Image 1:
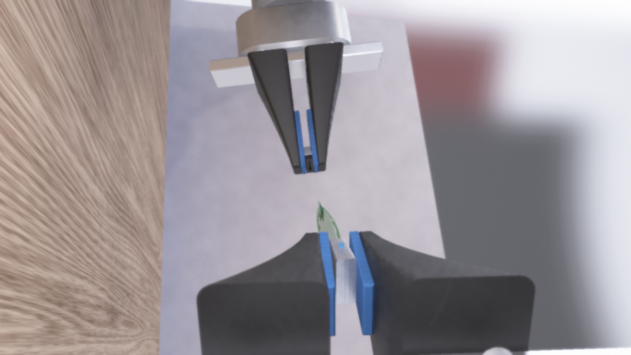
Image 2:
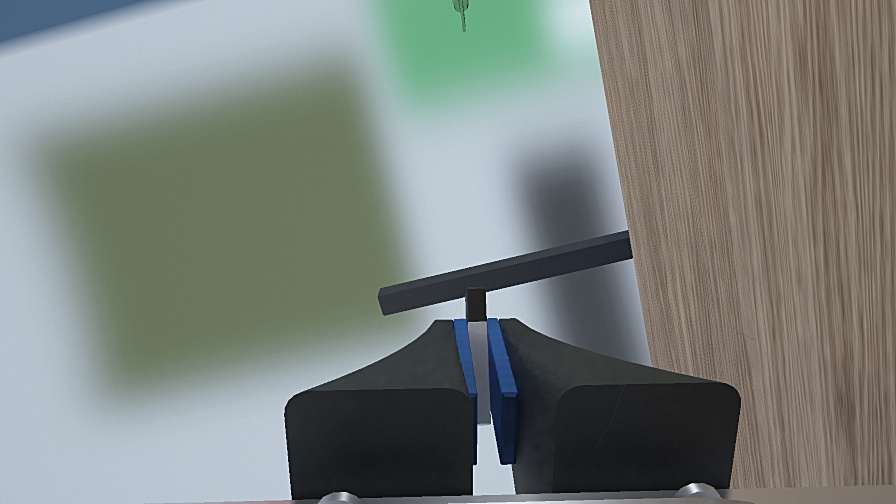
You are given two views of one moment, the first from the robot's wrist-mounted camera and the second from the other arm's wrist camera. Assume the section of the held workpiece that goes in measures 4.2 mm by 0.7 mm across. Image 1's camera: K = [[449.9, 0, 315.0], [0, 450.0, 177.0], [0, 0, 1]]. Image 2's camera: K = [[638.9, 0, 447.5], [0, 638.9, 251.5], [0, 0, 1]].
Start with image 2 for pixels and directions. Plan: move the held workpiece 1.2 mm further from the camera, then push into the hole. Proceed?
Not yet. Swing the held workpiece's tail end 4° to the right and 2° nearer to the camera, pivoting on its tip. Twist it 5° anticlockwise, as seen from its tail end. Then make that move, and guide it straight in.
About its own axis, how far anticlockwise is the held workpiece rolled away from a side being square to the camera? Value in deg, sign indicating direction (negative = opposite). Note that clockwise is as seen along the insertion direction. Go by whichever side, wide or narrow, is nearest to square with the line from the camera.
2
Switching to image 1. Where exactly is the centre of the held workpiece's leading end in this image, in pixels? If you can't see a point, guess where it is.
(318, 206)
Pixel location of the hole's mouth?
(309, 165)
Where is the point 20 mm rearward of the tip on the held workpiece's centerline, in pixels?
(328, 232)
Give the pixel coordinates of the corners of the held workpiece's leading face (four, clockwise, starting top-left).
(317, 200), (319, 200), (319, 212), (317, 212)
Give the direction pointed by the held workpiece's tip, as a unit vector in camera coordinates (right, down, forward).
[-0.13, -0.31, 0.94]
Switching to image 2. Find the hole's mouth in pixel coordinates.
(475, 291)
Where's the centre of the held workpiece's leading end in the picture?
(463, 25)
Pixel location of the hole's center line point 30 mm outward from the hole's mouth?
(469, 144)
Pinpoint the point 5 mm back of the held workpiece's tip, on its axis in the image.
(461, 6)
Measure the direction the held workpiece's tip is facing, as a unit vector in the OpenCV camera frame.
[0.10, 0.94, -0.34]
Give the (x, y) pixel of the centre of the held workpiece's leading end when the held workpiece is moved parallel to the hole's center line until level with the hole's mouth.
(472, 289)
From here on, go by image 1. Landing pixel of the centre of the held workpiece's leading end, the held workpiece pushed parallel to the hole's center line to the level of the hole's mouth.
(310, 162)
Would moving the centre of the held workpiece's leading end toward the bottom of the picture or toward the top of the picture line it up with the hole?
Down
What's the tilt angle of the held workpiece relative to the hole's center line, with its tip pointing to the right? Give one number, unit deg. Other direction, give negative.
-4
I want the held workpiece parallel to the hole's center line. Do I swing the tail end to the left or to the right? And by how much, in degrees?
4° left
